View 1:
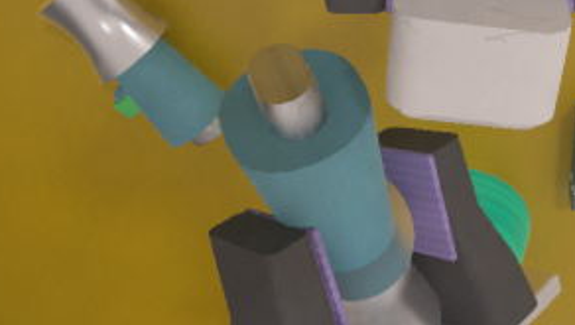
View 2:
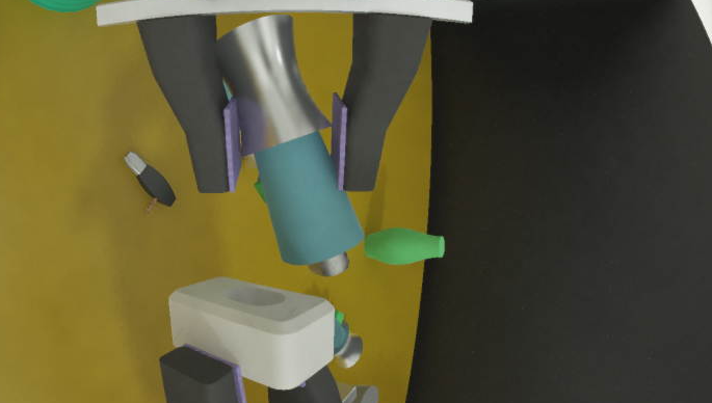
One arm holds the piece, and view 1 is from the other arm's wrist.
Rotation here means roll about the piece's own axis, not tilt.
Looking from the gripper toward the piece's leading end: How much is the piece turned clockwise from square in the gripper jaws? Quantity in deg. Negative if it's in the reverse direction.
-26
